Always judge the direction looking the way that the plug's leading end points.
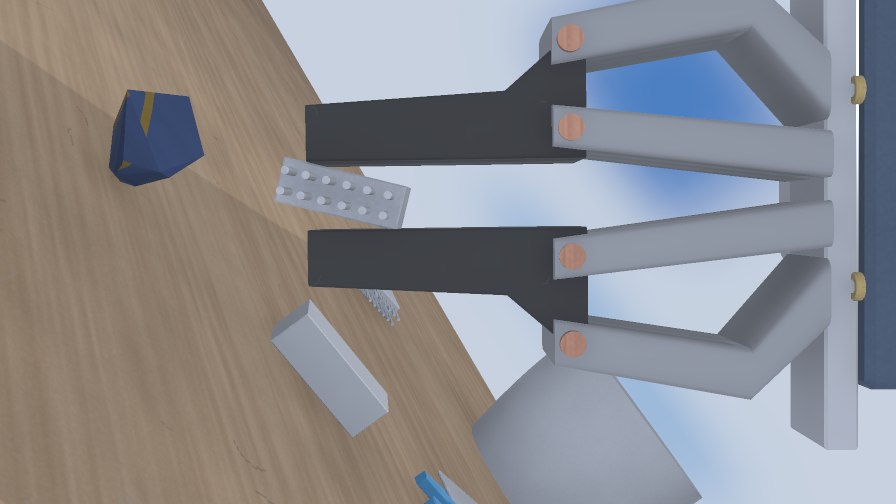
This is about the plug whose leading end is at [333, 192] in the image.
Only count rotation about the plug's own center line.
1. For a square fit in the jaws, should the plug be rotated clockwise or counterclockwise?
Clockwise
